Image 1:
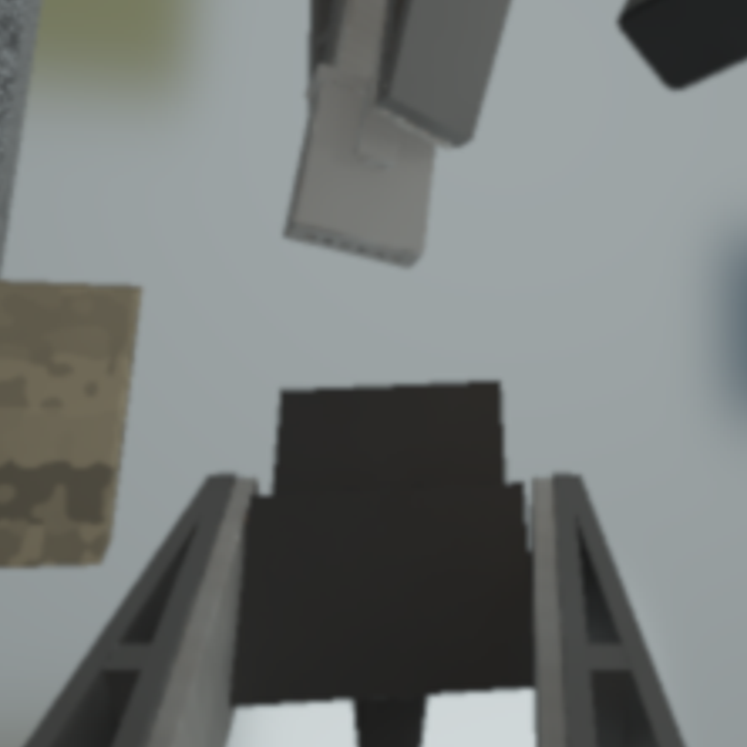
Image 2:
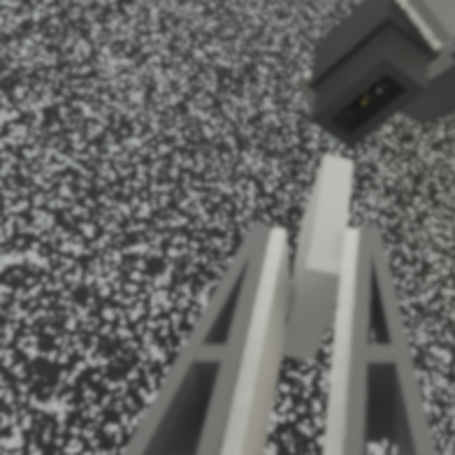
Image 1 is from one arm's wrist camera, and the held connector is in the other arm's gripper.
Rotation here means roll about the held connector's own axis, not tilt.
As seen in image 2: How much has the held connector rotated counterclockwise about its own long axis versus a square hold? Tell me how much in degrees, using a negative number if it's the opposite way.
-17
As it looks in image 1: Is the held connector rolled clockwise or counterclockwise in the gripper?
counterclockwise
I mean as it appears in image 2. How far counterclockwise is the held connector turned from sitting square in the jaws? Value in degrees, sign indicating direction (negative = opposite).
-17
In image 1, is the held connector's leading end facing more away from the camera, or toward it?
toward
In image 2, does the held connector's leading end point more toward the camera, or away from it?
away
